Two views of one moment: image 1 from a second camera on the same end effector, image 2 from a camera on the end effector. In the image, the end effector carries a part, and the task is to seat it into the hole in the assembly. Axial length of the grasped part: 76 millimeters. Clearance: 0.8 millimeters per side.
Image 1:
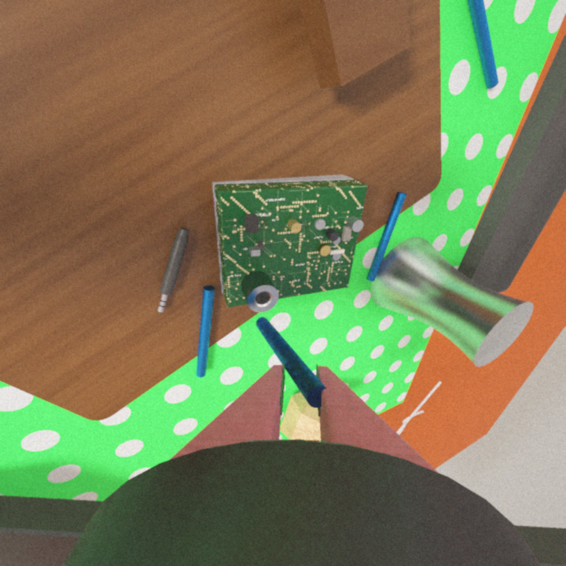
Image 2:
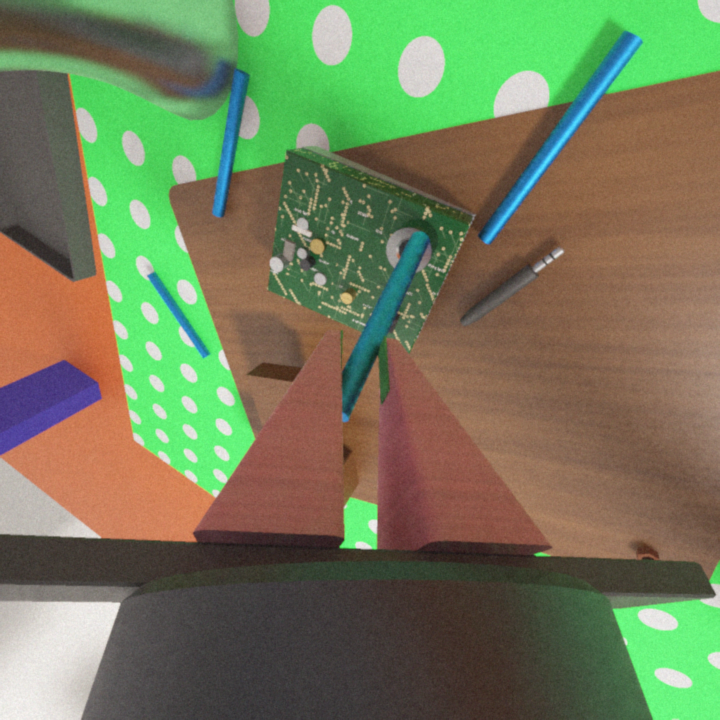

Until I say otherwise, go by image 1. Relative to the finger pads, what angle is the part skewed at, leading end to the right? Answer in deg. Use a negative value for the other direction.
-21
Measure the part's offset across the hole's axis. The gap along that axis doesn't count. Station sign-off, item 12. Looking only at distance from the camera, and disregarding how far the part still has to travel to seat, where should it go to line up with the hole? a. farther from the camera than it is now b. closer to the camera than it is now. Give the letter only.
b
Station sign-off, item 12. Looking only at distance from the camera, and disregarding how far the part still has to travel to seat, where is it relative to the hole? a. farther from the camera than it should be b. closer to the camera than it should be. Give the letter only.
a
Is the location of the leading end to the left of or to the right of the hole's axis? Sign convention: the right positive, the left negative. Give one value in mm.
-6.4
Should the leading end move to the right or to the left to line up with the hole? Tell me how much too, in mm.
Right, 6.4 mm
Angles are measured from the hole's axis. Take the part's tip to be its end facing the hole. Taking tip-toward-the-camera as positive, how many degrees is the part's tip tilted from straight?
-21 degrees
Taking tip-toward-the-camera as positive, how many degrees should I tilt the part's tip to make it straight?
21 degrees
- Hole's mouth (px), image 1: (263, 299)
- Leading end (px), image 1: (262, 323)
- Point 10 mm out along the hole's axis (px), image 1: (268, 309)
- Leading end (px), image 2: (419, 240)
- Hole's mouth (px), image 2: (408, 251)
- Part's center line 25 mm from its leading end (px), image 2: (398, 284)
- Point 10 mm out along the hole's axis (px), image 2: (402, 258)
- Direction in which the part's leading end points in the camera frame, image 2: [0.38, -0.77, 0.51]
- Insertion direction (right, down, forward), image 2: [0.33, -0.52, 0.79]
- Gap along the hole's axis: 9.8 mm
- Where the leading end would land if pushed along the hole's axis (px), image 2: (424, 233)
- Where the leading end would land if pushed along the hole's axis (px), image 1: (257, 312)
